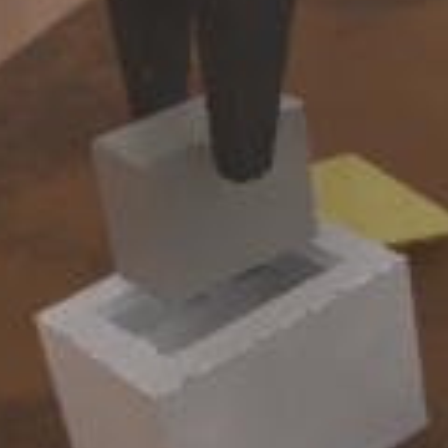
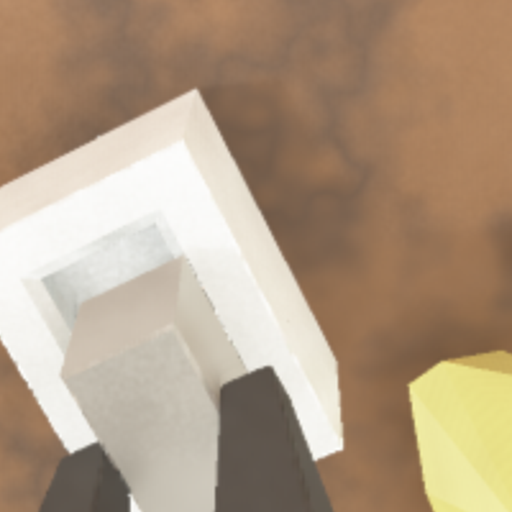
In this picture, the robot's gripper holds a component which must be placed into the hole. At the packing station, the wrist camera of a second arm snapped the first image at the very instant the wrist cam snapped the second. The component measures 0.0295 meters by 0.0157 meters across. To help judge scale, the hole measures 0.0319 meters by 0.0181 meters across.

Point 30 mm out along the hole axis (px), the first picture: [185, 116]
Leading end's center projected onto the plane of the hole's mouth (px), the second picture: [183, 361]
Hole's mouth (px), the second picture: [150, 353]
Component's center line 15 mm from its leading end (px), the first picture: [205, 176]
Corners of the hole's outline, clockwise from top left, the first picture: [107, 309], [262, 227], [329, 261], [169, 348]
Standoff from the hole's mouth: 0.21 cm
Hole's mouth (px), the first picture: [218, 284]
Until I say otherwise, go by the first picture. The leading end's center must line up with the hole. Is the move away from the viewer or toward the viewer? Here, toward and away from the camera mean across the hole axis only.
Toward
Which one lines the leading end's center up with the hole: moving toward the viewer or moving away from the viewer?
Toward
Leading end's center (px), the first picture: [218, 258]
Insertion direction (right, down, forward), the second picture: [0.07, -0.38, 0.92]
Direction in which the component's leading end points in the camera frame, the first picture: [0.05, 0.80, 0.59]
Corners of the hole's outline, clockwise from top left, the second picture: [38, 283], [154, 227], [259, 422], [146, 472]
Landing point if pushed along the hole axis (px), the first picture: [220, 269]
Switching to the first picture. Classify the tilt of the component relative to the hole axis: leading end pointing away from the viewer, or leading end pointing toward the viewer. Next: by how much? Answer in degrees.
1.0 degrees toward
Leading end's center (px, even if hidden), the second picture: [182, 367]
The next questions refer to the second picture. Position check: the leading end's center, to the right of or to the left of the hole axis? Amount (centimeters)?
0.47 cm right
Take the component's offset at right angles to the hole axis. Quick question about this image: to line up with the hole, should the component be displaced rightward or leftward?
It should be displaced leftward.
